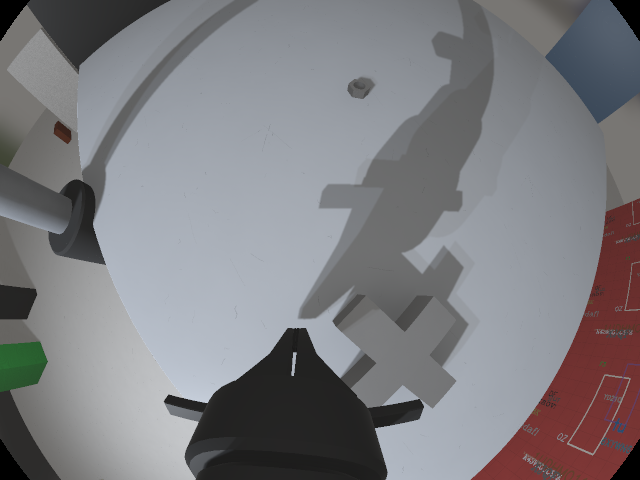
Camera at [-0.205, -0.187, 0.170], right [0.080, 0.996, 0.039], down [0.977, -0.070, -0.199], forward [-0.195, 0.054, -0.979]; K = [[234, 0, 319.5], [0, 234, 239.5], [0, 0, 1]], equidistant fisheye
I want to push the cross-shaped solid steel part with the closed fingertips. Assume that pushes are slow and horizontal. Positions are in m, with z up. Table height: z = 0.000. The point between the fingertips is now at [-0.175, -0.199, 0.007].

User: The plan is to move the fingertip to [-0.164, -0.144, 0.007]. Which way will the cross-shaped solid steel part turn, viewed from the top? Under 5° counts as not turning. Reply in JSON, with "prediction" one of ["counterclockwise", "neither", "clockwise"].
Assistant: {"prediction": "clockwise"}

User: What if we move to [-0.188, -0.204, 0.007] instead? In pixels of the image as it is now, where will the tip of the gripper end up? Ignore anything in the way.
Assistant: [287, 313]
